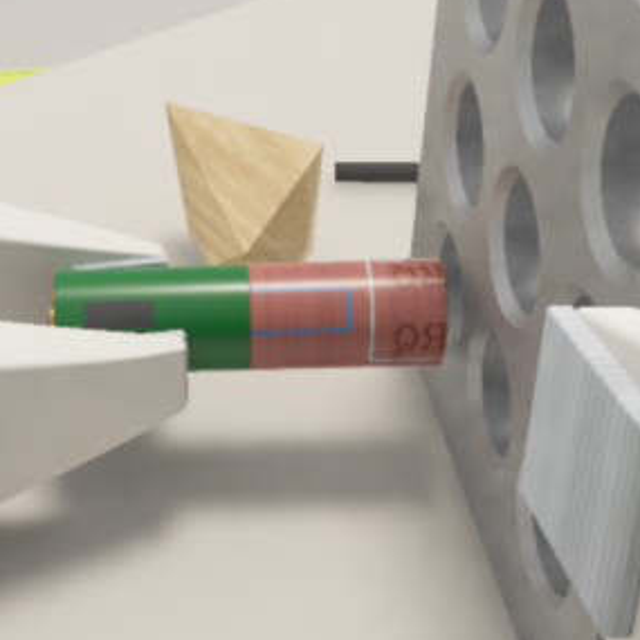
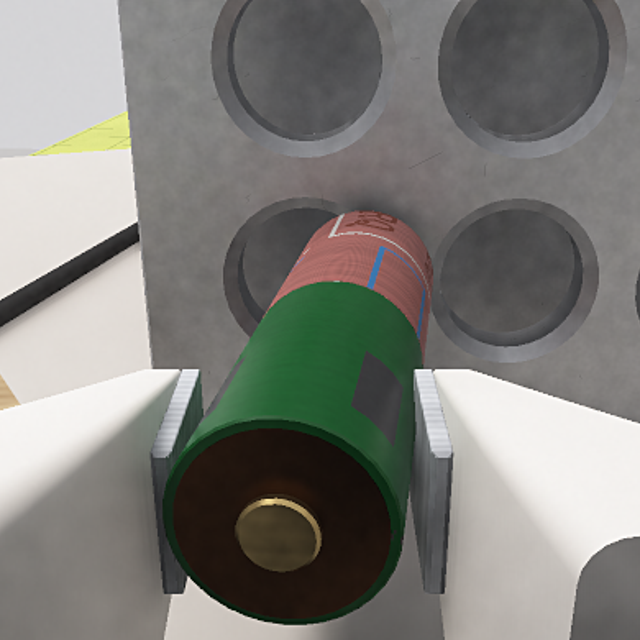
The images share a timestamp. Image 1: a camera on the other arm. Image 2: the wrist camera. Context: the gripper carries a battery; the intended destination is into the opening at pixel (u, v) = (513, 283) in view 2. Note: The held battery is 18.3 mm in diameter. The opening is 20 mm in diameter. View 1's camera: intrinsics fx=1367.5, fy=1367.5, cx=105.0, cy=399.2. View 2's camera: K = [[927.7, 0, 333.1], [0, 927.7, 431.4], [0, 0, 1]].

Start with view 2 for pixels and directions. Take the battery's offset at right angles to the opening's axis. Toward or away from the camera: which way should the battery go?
Away from the camera

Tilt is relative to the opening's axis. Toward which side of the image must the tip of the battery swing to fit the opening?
Left

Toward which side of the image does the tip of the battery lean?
Right

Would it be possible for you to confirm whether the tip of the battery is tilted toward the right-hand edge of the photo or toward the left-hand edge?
It is tilted toward the right-hand edge.

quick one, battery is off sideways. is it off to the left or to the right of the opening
to the left

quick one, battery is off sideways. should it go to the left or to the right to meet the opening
to the right
